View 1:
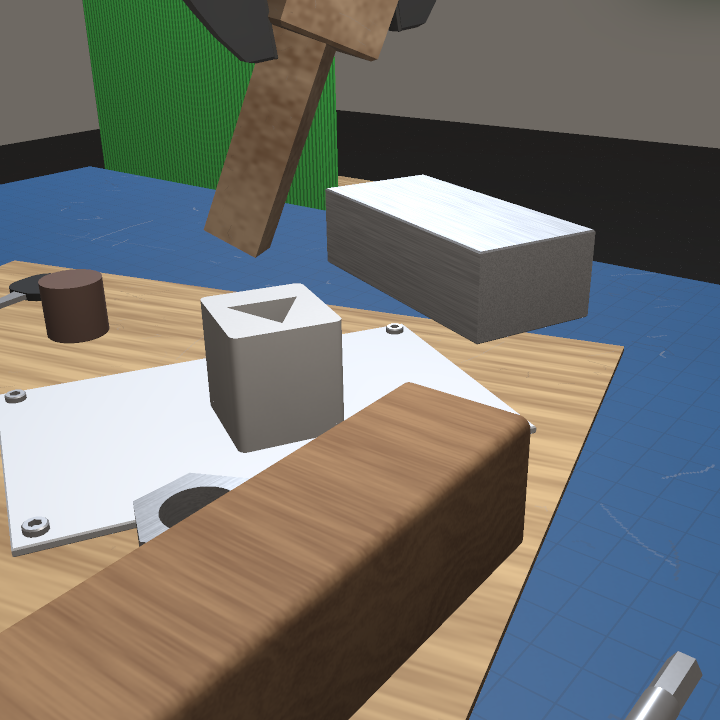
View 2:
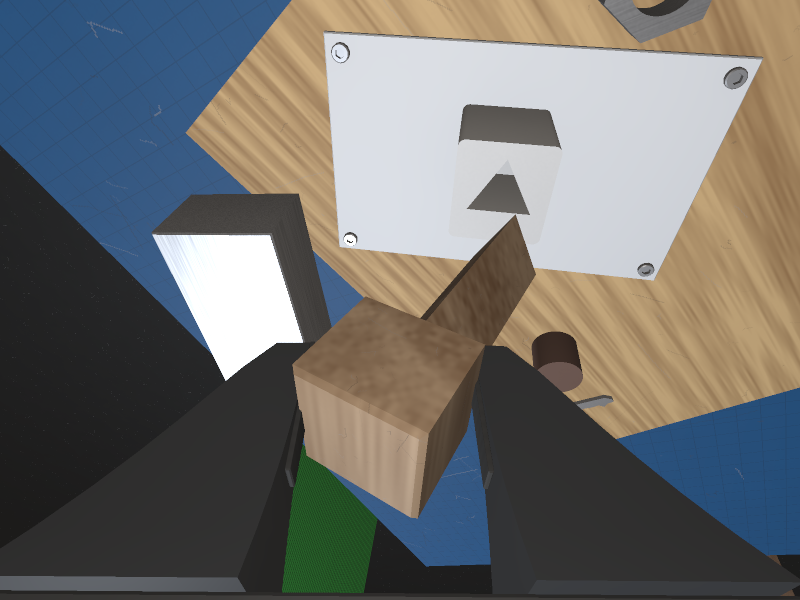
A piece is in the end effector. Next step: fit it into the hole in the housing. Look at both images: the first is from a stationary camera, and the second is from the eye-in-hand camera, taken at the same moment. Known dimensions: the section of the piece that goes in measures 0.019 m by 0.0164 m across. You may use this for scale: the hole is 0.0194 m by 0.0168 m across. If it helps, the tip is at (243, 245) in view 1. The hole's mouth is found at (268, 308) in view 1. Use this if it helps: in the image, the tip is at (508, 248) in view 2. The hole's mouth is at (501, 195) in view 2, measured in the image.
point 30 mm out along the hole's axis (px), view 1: (261, 193)
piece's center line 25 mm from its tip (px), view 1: (273, 151)
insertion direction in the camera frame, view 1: [0.02, 0.91, 0.41]
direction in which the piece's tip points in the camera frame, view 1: [-0.34, 0.90, 0.28]
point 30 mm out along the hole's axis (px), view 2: (503, 251)
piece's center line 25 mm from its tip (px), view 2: (473, 293)
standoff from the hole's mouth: 15.1 mm
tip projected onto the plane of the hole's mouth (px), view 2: (506, 221)
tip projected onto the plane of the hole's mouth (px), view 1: (247, 300)

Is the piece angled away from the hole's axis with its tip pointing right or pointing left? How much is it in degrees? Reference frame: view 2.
21° right

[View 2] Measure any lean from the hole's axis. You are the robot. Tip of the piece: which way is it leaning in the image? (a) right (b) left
a

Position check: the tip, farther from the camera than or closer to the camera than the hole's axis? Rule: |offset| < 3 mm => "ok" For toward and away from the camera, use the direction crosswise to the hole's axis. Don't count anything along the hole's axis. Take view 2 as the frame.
farther

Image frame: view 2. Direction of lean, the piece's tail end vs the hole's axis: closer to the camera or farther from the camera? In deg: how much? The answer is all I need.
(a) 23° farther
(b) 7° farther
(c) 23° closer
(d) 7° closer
d

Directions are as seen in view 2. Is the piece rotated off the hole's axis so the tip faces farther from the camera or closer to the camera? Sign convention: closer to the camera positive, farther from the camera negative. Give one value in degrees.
-7

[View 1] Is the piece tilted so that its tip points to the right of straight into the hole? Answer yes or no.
no

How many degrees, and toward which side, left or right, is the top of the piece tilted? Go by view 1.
22 degrees, right
